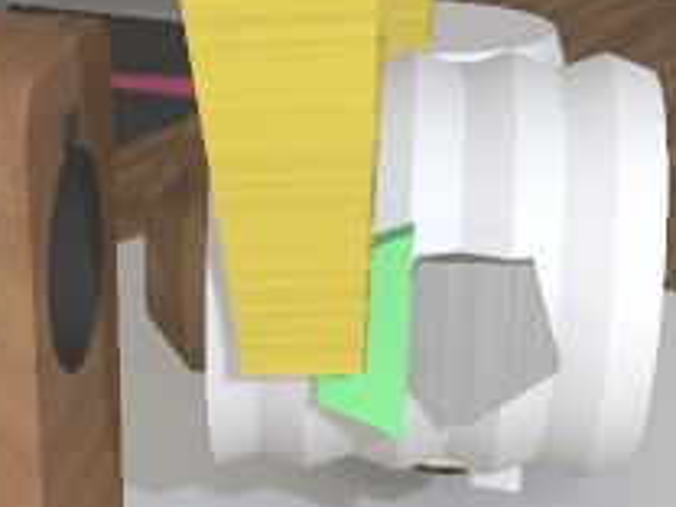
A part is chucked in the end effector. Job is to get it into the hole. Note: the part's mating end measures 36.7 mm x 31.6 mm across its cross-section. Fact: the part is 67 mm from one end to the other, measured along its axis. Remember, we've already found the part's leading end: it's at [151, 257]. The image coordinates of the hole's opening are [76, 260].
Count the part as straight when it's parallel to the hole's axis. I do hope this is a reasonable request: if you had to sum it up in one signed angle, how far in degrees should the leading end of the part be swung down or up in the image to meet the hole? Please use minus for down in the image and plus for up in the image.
+2°

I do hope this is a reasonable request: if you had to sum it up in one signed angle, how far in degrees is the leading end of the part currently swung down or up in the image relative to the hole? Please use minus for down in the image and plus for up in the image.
-2°

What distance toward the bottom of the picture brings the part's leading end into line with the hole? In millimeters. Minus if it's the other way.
0.9

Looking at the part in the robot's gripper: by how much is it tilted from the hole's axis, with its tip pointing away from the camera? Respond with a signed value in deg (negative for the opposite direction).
-5

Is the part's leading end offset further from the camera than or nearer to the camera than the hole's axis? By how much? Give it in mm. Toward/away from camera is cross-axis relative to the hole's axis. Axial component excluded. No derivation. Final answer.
Further, 0.8 mm
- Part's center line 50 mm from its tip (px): [509, 267]
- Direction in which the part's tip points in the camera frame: [-1.00, -0.04, 0.08]
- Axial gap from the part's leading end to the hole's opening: 10.7 mm
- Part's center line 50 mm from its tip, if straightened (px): [509, 276]
